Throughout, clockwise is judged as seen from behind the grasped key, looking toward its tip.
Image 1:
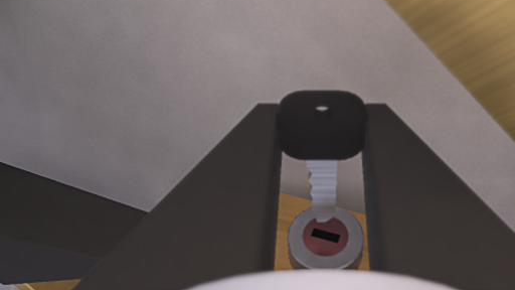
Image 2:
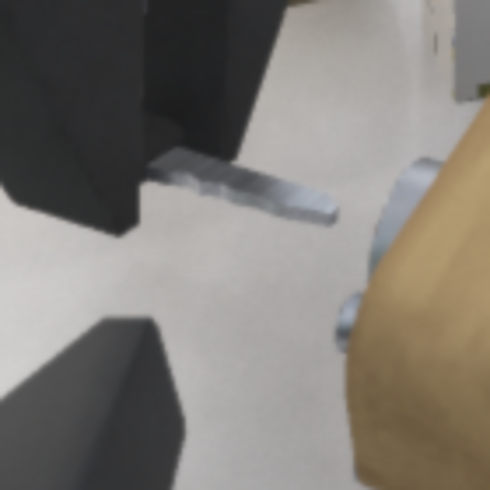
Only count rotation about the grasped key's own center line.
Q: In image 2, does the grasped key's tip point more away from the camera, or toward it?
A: Toward
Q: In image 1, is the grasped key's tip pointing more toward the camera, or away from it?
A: Away
